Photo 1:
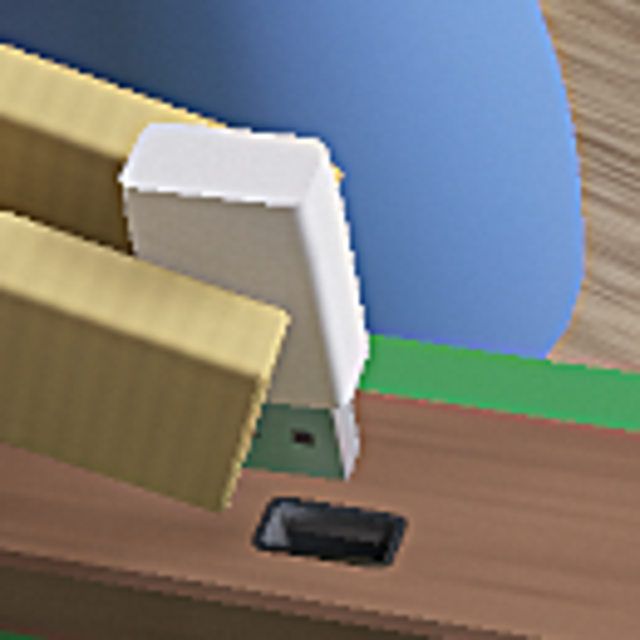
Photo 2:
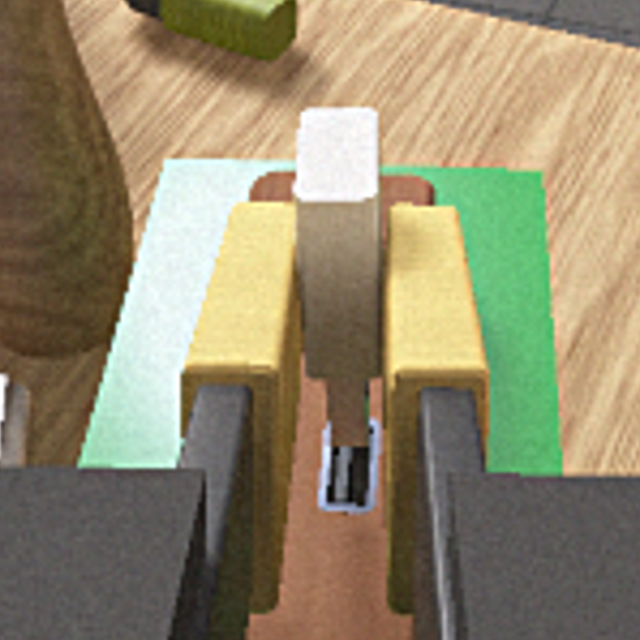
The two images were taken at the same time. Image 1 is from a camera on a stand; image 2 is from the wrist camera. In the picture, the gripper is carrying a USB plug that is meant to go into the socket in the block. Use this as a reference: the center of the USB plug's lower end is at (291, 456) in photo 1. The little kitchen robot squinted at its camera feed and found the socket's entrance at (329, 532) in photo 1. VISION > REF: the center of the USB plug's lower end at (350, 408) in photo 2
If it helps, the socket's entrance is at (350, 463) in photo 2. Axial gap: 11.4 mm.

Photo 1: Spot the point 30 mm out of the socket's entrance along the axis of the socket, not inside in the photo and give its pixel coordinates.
(272, 319)
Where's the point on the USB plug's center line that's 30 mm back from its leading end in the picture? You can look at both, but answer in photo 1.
(236, 219)
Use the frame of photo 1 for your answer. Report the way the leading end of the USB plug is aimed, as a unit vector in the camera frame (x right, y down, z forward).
[0.01, 0.63, 0.77]
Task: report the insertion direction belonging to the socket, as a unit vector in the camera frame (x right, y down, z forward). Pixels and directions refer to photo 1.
[0.03, 0.62, 0.78]
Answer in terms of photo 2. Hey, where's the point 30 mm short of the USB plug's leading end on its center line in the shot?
(339, 200)
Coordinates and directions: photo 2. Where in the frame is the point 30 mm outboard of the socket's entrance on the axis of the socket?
(346, 276)
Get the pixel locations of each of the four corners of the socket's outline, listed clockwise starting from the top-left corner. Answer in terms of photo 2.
(334, 423), (373, 424), (367, 506), (325, 504)
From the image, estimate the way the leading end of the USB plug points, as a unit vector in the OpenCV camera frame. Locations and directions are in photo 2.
[0.03, 0.84, 0.54]
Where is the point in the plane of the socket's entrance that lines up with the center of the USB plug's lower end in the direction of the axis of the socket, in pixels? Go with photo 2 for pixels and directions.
(351, 474)
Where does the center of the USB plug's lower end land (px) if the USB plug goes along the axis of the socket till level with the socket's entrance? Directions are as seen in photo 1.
(312, 532)
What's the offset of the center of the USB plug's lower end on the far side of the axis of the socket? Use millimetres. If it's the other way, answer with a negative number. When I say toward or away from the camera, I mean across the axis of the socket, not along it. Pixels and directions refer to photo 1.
+0.6
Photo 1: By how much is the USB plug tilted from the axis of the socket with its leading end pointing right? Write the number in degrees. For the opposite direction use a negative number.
-2
